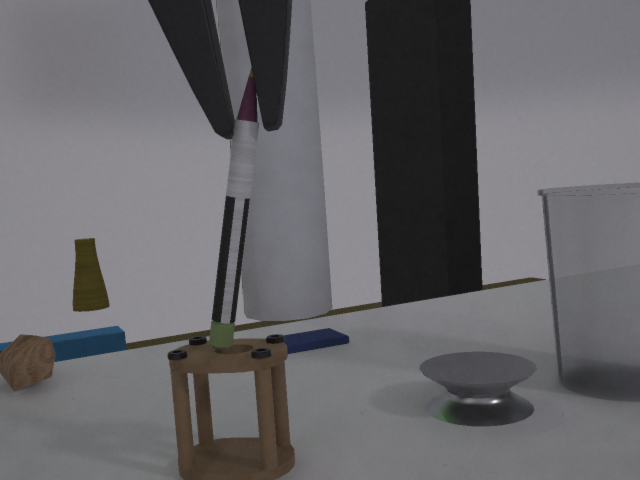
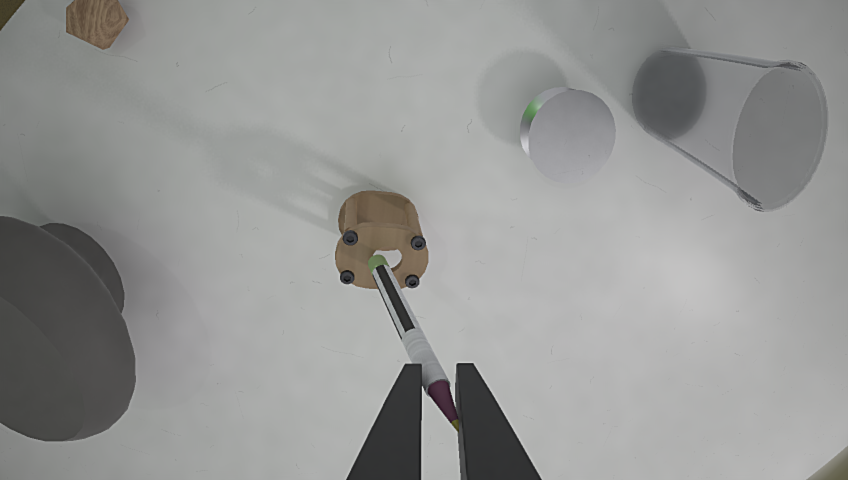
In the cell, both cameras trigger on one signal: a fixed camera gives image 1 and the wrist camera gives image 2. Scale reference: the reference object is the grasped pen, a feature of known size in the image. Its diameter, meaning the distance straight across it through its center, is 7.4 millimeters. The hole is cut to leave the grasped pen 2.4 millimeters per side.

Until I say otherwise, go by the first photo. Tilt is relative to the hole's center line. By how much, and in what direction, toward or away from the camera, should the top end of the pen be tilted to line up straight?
4° away from the camera

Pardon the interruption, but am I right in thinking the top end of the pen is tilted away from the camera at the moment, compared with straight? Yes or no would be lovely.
No

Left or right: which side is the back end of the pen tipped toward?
Right

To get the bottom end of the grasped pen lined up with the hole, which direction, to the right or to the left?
right

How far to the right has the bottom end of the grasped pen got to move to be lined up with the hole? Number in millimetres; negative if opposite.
4.3

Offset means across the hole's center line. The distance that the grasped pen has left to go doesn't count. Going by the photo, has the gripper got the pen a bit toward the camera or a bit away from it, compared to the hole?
A bit away from the camera, 0.9 mm.

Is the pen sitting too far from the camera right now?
Yes

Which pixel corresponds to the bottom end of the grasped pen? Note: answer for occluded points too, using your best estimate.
x=220, y=346

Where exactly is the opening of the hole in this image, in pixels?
x=234, y=349

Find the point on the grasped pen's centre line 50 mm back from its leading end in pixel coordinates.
x=239, y=189

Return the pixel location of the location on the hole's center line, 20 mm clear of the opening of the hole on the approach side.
x=229, y=286

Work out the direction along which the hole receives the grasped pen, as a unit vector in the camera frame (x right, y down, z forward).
[0.06, 0.99, 0.10]

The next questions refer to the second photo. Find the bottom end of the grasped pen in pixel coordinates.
x=376, y=261

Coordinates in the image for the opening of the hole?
x=387, y=259

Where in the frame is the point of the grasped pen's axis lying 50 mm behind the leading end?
x=415, y=342

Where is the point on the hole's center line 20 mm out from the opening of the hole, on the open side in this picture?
x=390, y=287

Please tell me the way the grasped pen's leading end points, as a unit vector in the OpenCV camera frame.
[-0.32, -0.46, 0.83]

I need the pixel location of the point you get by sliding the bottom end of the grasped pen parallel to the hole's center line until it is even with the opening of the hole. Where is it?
x=376, y=260

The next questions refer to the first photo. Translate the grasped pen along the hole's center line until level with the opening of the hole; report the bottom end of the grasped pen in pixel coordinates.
x=220, y=349

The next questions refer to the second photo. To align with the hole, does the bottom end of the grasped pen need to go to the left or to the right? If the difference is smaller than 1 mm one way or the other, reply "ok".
right
